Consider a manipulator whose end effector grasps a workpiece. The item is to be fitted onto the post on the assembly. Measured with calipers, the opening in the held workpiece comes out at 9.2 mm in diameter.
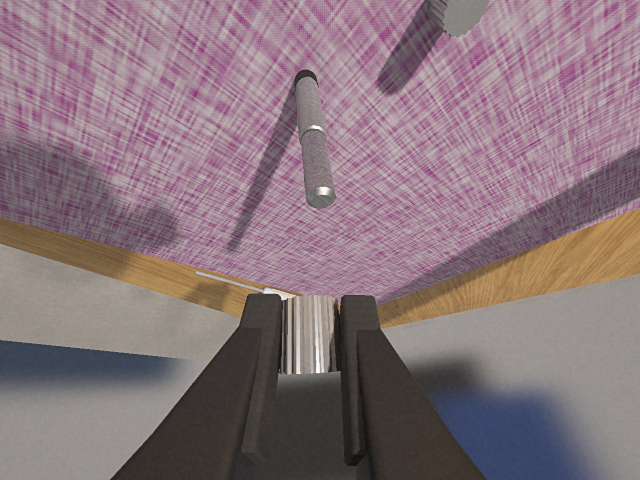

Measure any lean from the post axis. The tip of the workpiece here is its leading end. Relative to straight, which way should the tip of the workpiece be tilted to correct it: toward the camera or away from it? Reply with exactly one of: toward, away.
away
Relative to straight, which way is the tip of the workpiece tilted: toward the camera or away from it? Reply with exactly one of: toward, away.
toward
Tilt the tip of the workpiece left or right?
Left
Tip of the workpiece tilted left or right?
Right
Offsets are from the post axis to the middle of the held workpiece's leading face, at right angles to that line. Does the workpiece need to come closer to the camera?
Yes.
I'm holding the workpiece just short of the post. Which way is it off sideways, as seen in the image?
Left.
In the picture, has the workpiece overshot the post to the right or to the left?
It has overshot to the left.
